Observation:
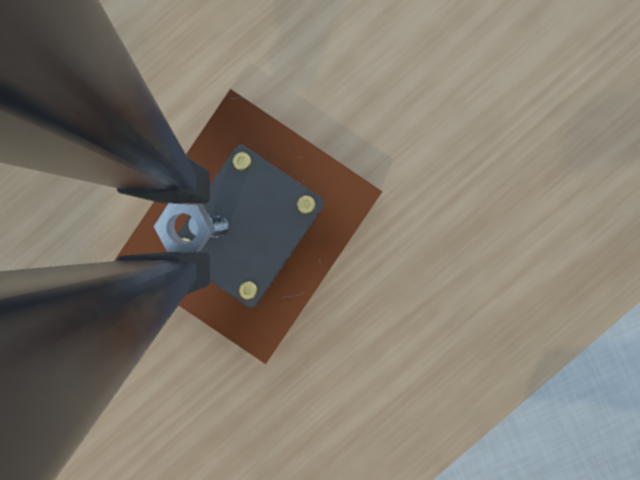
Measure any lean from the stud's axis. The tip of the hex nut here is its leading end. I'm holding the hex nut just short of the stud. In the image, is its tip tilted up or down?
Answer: Up
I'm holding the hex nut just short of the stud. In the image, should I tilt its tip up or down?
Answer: Down
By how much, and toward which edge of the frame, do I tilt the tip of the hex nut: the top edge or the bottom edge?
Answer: 6.0° toward the bottom edge
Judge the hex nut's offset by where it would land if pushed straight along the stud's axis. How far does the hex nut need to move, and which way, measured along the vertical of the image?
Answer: 1 mm toward the top
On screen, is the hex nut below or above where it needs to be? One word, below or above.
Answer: below
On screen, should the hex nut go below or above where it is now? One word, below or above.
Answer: above
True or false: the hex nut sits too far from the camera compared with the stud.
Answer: False
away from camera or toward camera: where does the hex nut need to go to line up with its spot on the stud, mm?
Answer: away from camera, 1 mm
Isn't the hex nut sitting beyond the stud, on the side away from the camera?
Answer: No
